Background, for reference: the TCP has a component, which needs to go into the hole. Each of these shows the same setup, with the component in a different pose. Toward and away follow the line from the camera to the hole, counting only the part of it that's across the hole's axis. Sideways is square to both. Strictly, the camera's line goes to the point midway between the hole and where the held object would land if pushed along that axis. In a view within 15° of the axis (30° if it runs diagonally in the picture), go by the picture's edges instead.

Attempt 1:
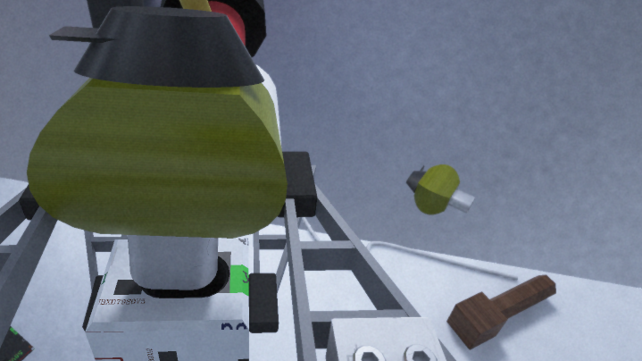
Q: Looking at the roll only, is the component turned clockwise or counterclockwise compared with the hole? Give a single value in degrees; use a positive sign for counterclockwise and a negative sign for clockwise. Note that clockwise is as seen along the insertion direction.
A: 0.0
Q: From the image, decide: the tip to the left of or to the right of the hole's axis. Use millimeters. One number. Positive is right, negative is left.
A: -2.9
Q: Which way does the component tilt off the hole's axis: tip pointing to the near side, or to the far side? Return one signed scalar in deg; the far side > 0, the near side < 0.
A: -7.5
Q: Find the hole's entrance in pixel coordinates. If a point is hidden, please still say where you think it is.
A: (184, 274)
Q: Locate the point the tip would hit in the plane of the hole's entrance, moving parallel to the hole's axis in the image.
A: (175, 282)

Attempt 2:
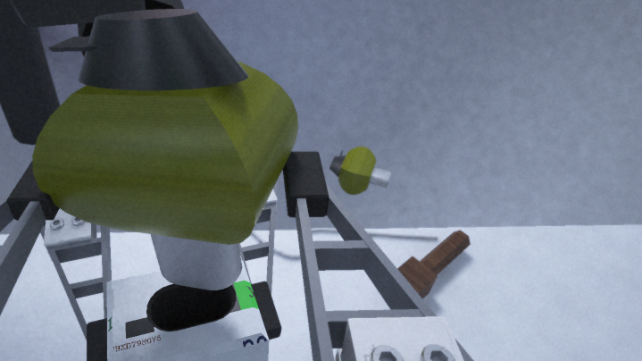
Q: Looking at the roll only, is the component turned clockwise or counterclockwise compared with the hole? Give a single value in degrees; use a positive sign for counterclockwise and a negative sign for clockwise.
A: -33.5
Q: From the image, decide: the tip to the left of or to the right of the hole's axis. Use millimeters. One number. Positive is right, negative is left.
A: +3.8
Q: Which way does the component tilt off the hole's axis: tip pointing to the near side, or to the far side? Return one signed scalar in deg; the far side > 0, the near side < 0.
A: -8.0
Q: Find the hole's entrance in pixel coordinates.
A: (191, 302)
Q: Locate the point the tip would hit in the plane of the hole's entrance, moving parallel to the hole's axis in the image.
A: (204, 296)

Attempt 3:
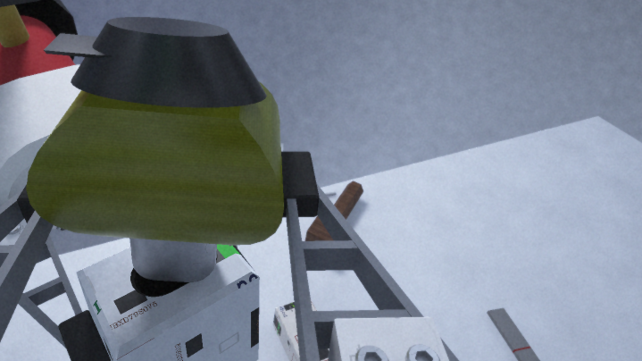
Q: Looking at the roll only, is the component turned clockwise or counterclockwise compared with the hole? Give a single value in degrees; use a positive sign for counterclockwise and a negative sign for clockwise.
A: -36.2
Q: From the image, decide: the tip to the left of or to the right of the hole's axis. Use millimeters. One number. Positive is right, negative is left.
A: 0.0
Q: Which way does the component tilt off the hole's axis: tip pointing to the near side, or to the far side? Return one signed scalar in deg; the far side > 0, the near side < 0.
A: +1.7
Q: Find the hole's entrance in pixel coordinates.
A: (175, 264)
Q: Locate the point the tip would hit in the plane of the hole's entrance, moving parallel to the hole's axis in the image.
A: (175, 265)

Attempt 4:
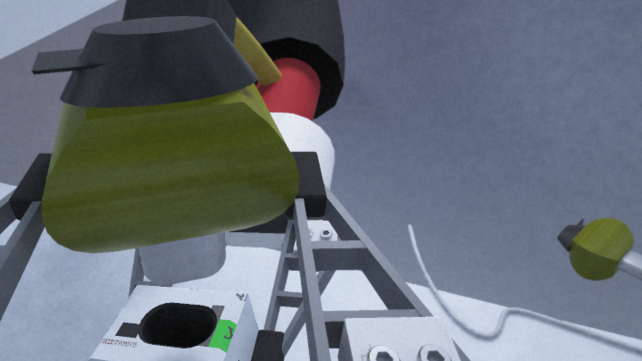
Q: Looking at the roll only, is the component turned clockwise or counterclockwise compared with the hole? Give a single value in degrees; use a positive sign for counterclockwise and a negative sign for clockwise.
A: +29.2
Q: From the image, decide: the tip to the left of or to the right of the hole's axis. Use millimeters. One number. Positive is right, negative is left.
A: +8.6
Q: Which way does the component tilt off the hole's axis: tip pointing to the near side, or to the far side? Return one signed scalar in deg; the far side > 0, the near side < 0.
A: +11.1
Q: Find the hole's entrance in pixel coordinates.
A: (177, 324)
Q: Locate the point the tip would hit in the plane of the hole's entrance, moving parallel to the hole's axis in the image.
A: (204, 317)

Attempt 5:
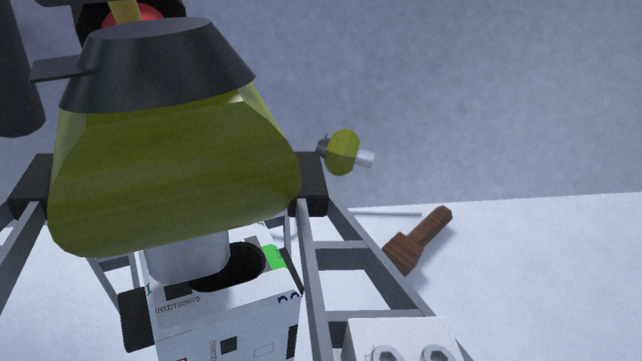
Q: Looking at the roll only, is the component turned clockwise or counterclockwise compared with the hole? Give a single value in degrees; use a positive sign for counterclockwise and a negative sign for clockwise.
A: -3.2
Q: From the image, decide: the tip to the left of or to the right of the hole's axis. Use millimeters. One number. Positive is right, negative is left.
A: -10.3
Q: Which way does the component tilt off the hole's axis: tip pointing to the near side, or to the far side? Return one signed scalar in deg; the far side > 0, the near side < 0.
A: 0.0
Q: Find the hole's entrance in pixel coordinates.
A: (224, 265)
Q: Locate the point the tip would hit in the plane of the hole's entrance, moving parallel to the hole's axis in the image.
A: (191, 274)

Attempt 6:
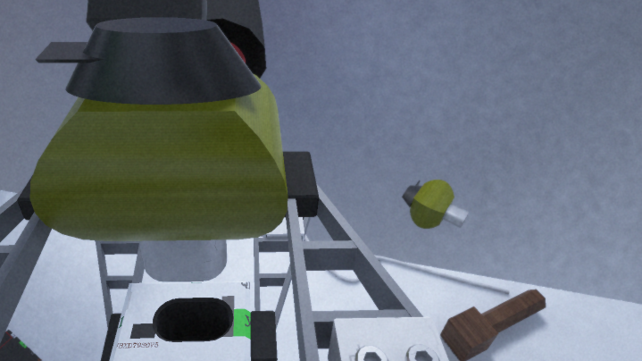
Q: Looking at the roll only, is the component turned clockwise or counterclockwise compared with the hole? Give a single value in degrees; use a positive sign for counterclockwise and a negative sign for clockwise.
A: 0.0
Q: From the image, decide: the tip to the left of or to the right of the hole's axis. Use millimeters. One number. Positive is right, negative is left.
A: 0.0
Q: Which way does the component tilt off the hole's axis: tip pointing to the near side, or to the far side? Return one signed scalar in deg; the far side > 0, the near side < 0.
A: 0.0
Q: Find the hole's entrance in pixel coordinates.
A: (193, 318)
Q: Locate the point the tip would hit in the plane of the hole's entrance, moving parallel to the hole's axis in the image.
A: (193, 318)

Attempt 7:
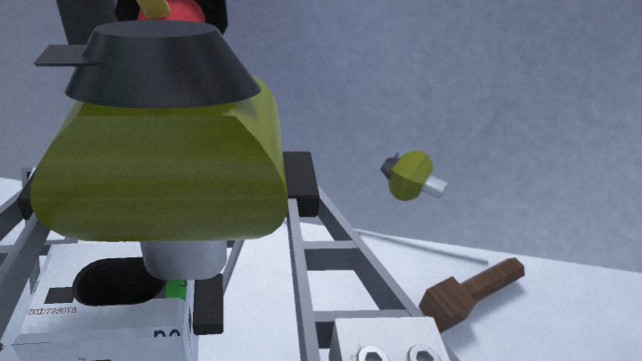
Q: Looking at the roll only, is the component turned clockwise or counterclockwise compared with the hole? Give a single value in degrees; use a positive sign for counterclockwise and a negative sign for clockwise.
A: -2.1
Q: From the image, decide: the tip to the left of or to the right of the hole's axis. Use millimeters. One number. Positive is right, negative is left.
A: +19.3
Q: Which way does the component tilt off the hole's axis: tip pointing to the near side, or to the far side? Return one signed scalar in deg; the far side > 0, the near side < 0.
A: 0.0
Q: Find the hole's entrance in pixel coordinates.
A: (120, 280)
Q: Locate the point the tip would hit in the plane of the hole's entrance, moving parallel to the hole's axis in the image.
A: (186, 262)

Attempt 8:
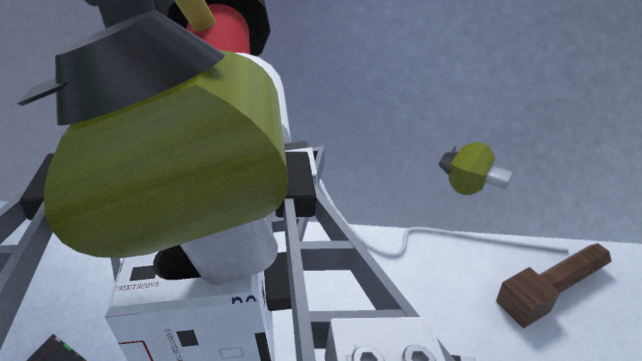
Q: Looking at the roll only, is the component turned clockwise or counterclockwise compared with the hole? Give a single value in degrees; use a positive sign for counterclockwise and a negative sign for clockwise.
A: 0.0
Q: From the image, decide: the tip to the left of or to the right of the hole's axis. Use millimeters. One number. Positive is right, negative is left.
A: +12.5
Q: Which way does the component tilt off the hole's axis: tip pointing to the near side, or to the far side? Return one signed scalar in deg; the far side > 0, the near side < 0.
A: -5.9
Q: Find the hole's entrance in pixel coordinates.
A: (195, 256)
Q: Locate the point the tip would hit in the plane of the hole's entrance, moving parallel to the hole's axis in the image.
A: (241, 267)
